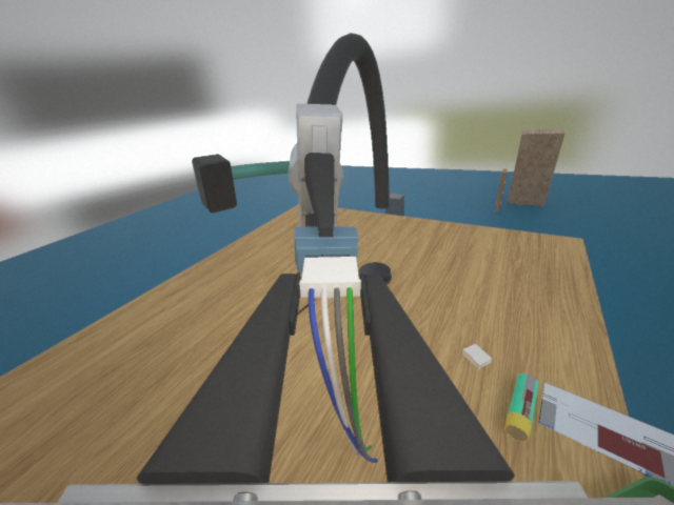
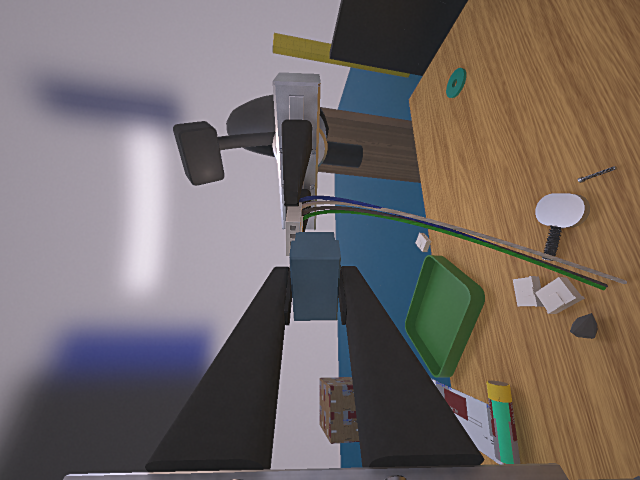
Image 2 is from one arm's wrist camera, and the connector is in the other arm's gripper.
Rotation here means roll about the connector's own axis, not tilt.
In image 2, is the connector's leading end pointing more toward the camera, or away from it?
toward
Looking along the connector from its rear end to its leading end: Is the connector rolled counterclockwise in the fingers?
yes
